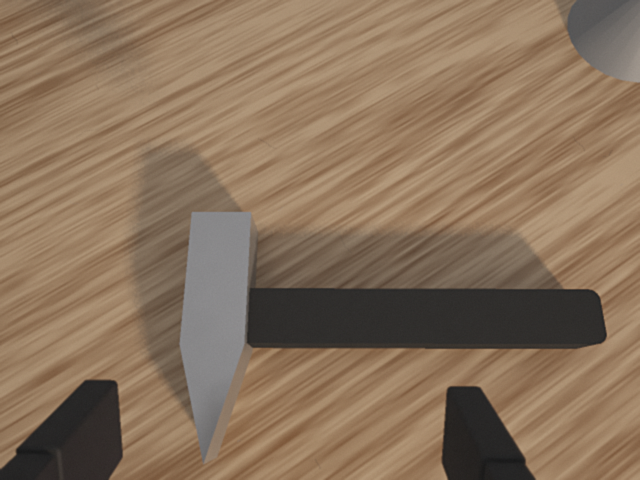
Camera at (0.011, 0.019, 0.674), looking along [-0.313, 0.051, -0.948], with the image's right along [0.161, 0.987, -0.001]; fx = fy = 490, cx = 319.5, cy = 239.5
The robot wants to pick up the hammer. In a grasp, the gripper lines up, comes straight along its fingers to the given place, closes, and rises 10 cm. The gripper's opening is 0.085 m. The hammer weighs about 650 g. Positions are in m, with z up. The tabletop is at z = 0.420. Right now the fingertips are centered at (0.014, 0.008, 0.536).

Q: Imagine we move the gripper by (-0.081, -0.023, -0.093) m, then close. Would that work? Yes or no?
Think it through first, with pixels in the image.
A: Open fingertips: (140, 250) and (312, 253)
Their height above the table: 0.023 m
Way in: clear.
The fingers overlap it by 0.013 m from their tips.
Width at the pads: 0.029 m
Once gripped, the pads press on it head-on.
Weight: about 650 g
Center of mass: (238, 310)
The pads can hold that.
Answer: Yes

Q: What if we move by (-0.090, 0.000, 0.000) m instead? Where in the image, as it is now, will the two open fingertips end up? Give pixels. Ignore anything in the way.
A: (111, 124) and (375, 128)

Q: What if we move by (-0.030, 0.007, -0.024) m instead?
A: (168, 319) and (426, 323)
